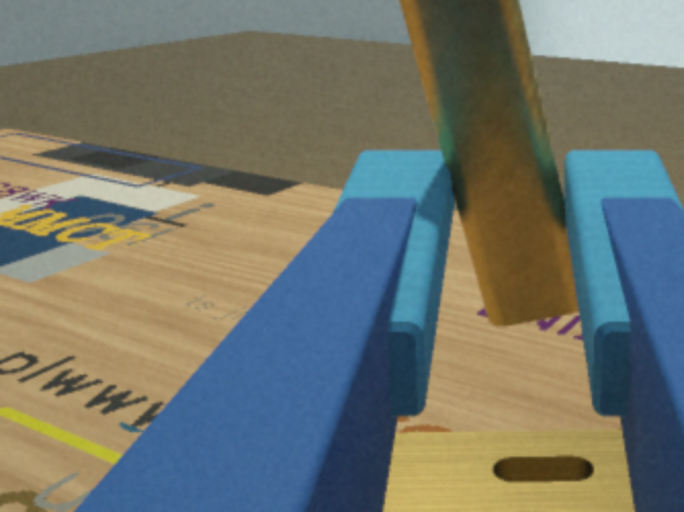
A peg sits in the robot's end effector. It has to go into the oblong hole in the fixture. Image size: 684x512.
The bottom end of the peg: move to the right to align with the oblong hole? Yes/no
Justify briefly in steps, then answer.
Tip at x=537, y=310, oblong hole at x=543, y=468
Gap along the axis ≈ 19.1 mm
Pushed straight in, it lands at x=535, y=470
Its miss has a component of 8.0 px to the left
Scale that way ≈ 9.01 px/mm
Offset = 8.0 / 9.01 = 0.9 mm
Final answer: yes
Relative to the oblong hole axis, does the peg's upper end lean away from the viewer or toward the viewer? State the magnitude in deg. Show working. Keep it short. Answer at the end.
If it were straight, the peg would be seen about 66° from end-on
It's seen about 56° from end-on
Its upper end leans 66 - 56 = 10° toward the viewer, so its tip points away from the viewer
Final answer: 10° toward
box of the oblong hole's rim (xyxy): [492, 456, 594, 482]
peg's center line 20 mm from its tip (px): x=495, y=142
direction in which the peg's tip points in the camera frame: [0.22, 0.89, 0.39]
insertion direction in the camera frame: [-0.01, 0.97, 0.23]
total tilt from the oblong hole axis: 17°
